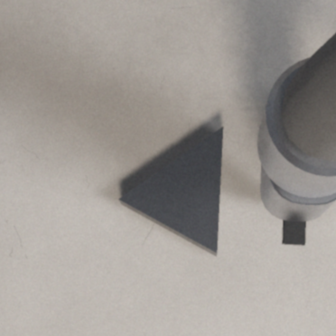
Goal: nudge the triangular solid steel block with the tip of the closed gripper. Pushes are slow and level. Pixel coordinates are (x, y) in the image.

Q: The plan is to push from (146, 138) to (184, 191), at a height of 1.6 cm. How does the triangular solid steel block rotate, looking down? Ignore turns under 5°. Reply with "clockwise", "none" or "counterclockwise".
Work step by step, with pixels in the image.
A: In the image, it goes mostly down.
The center of mass is at (186, 195).
The push's line passes through the center of mass.
Pushing down, through the center of mass, slides it with almost no turn.
Answer: none
